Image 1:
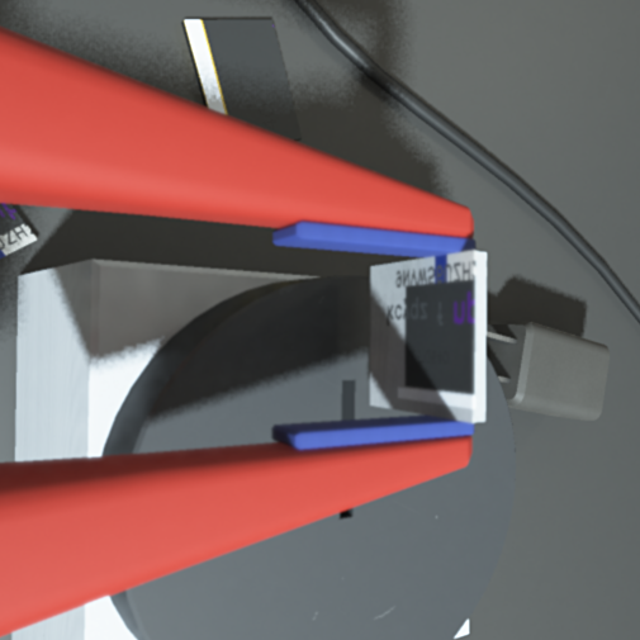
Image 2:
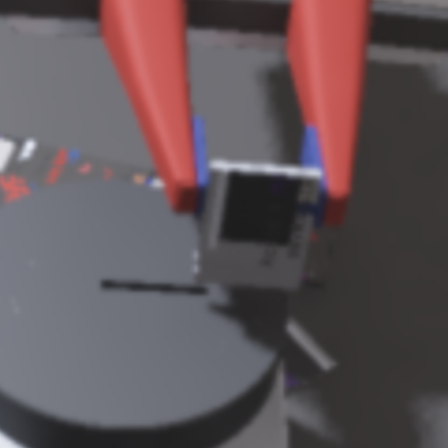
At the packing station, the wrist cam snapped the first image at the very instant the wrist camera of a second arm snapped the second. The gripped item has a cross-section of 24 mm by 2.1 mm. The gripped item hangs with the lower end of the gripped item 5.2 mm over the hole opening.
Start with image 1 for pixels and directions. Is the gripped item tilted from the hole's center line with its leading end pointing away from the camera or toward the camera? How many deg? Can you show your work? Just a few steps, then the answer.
If it were straight, the gripped item would be seen about 33° from end-on
It's seen about 27° from end-on
Its back end leans 33 - 27 = 6° toward the camera, so its leading end points away from the camera
Final answer: 6° away
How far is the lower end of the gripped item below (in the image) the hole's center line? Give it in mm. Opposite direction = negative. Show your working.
Leading end at (375, 335), hole at (347, 449)
Gap along the axis ≈ 5.2 mm
Pushed straight in, it lands at (359, 335)
Its miss has a component of 114.3 px up in the image
Scale that way ≈ 5.63 px/mm
Offset = 114.3 / 5.63 = 20.3 mm
Final answer: -20.3
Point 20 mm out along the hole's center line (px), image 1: (413, 465)
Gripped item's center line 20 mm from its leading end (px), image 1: (435, 336)
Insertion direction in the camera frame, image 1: [-0.68, -0.02, 0.74]
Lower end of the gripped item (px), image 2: (245, 283)
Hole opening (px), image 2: (154, 287)
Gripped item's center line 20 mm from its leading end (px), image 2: (258, 213)
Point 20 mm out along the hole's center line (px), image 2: (162, 224)
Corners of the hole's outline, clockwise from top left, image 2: (101, 280), (208, 286), (208, 295), (101, 288)
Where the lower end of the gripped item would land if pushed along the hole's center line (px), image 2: (242, 299)
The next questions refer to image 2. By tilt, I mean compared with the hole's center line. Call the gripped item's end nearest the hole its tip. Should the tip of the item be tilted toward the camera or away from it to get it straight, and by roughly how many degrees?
Away from the camera, 6°
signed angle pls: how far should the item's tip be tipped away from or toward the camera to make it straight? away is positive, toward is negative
+6°
